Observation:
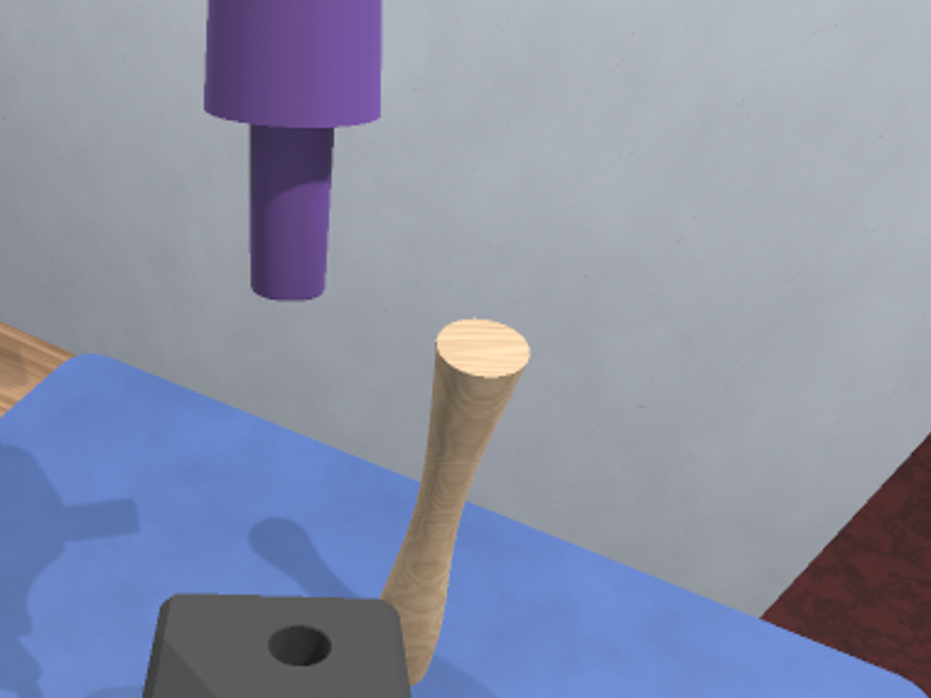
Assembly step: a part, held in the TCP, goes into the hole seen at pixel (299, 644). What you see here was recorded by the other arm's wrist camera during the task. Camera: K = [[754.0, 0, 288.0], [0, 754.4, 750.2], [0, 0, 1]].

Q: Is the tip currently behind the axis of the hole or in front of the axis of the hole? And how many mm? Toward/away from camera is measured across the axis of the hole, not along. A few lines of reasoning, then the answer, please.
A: Tip at (287,289), hole at (299,644)
Gap along the axis ≈ 37.3 mm
Pushed straight in, it lands at (279,604)
Its miss has a component of 39.2 px away from the viewer
Scale that way ≈ 4.87 px/mm
Offset = 39.2 / 4.87 = 8.0 mm
=> behind, 8.0 mm
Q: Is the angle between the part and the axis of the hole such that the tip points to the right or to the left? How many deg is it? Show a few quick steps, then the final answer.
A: Tip at (287,289)
10 mm back along its center line: (291,159)
If it were straight, that would be at (290,159)
The difference has a component of 0.1 px to the right
At about 11.58 px/mm, that's 0.1 / 11.58 = 0.0 mm
Its tail end leans asin(0.0 / 10) = 0° that way
=> 0°
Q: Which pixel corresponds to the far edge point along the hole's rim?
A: (300,625)
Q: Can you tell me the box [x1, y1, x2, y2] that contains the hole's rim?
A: [269, 625, 330, 665]
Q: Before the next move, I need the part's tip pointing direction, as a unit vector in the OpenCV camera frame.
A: [-0.03, 0.67, 0.74]
